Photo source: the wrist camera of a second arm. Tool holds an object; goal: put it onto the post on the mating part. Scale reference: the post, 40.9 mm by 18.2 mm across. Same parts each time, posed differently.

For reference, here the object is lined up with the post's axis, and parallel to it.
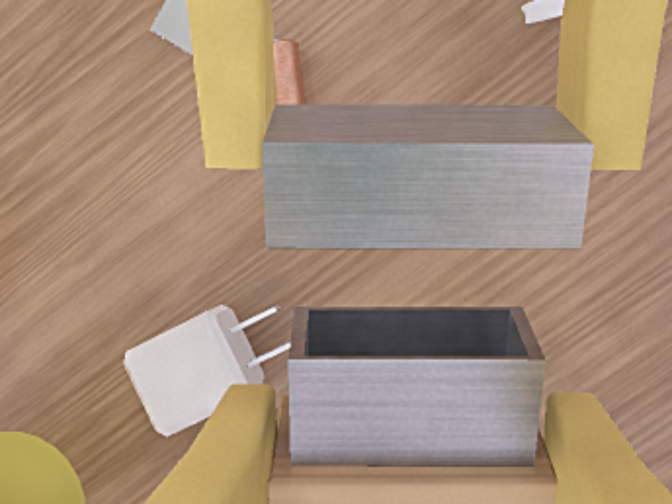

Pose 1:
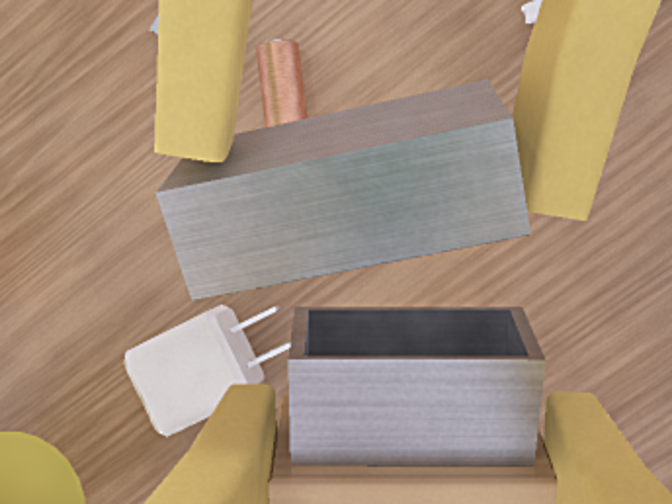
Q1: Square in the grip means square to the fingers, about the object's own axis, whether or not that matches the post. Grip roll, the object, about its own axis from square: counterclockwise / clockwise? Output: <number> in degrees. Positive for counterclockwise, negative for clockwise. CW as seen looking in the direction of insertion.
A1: -4
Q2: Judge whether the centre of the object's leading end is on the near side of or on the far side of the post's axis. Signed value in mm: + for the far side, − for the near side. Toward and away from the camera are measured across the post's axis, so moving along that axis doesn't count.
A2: -11
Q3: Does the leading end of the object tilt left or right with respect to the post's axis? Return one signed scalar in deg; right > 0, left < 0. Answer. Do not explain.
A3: +13
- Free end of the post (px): (412, 331)

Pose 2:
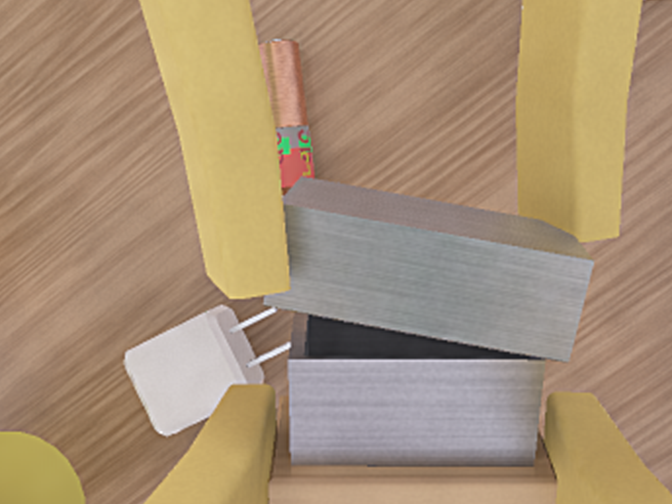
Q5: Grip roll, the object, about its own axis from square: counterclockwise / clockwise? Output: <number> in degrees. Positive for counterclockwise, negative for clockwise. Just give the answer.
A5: -26
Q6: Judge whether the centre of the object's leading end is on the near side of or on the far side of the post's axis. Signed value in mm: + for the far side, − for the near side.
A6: -3
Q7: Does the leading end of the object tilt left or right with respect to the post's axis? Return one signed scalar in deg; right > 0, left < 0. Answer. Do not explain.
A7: -8
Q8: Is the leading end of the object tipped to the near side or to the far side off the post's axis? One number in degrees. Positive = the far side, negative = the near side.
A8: -9
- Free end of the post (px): (412, 331)

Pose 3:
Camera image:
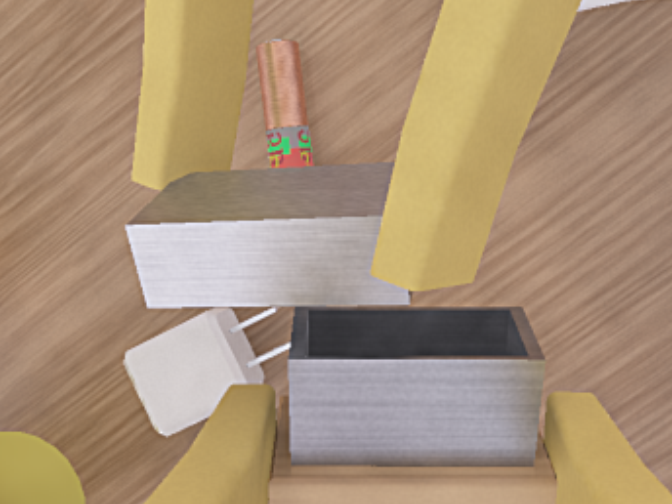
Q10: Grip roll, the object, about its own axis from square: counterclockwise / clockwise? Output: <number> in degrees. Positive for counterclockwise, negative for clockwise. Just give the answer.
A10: +29
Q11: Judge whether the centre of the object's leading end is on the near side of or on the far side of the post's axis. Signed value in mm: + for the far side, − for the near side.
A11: +11
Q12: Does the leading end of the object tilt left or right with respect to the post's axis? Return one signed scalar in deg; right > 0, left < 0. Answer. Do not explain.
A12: +8
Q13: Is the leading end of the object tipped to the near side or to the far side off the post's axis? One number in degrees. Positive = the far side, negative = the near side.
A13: +3
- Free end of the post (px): (412, 331)

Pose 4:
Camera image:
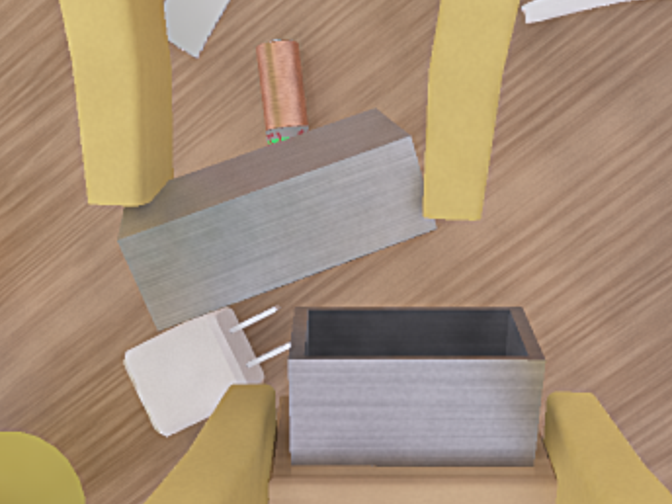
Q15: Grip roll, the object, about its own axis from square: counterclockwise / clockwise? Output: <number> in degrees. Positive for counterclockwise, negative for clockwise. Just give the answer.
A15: +18
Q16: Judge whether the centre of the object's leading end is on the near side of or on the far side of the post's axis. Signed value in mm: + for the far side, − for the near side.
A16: +5
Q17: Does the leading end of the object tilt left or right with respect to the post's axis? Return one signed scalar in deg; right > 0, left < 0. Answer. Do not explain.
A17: +17
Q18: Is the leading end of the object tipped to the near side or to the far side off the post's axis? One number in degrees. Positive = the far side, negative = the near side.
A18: +1
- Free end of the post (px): (412, 331)

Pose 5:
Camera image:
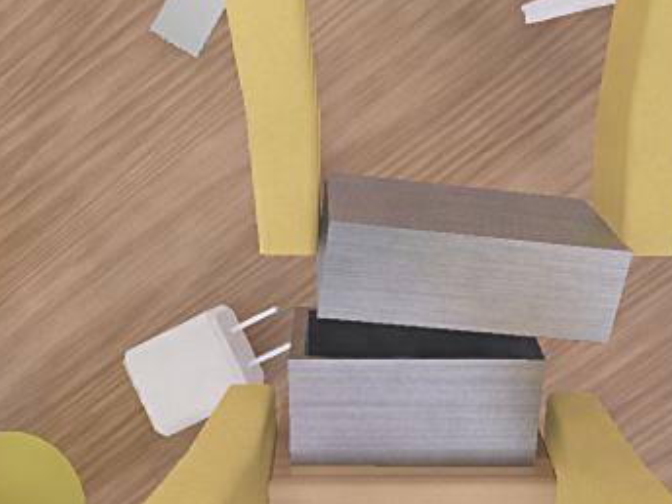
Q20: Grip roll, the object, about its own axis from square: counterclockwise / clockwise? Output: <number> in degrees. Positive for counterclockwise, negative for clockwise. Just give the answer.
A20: +2
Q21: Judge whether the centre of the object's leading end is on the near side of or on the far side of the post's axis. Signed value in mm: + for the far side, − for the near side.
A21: +3
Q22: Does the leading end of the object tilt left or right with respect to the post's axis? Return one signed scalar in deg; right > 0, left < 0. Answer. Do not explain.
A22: -7
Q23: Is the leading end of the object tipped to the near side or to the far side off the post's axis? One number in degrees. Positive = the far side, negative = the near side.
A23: -1
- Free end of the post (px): (412, 331)

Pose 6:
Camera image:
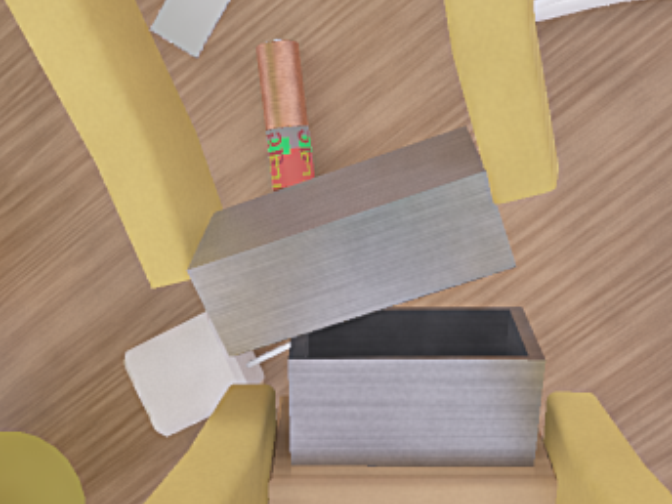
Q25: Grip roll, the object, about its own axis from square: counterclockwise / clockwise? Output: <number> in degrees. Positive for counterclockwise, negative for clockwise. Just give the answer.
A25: +12
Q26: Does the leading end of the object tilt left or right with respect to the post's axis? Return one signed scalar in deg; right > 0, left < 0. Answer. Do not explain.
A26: +20
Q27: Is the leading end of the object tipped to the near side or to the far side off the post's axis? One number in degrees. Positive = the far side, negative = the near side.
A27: +2
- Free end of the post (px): (412, 331)
